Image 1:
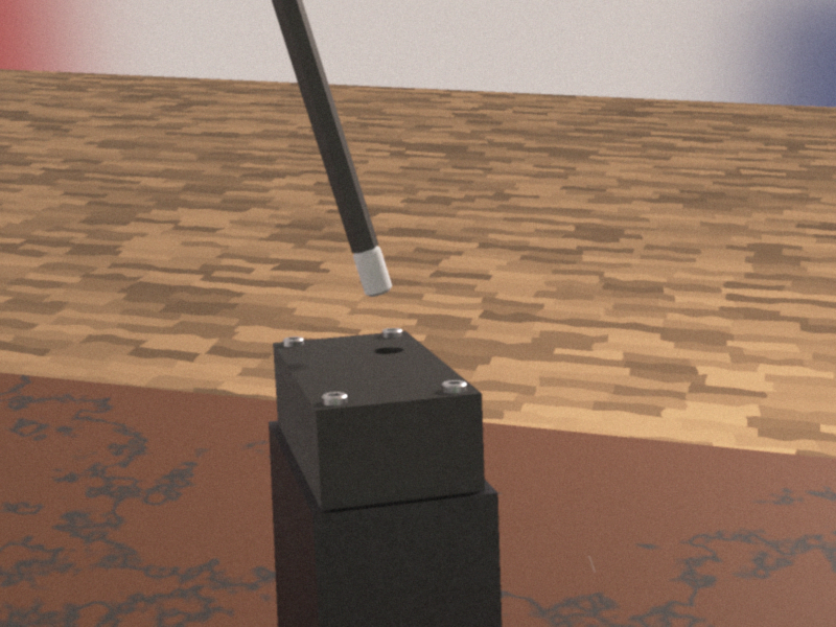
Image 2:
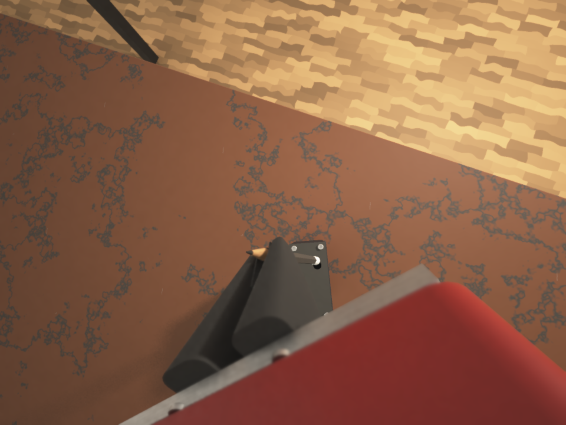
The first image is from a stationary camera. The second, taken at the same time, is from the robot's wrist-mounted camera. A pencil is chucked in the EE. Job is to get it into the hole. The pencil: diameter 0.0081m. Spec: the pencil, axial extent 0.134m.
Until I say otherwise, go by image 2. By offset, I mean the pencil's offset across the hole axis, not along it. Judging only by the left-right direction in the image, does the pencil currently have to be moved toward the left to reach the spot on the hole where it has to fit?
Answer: No
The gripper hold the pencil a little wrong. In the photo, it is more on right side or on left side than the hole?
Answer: Left side
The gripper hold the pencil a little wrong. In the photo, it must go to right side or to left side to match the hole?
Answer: Right side
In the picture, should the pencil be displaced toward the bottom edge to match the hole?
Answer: Yes
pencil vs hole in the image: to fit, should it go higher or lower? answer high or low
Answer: low
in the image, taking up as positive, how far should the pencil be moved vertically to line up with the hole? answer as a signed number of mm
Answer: -4 mm
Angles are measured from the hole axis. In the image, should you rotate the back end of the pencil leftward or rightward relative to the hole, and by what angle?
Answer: Rightward, 15°
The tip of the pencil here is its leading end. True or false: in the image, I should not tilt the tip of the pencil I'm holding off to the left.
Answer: False
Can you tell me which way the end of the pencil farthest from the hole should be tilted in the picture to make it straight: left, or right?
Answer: Right
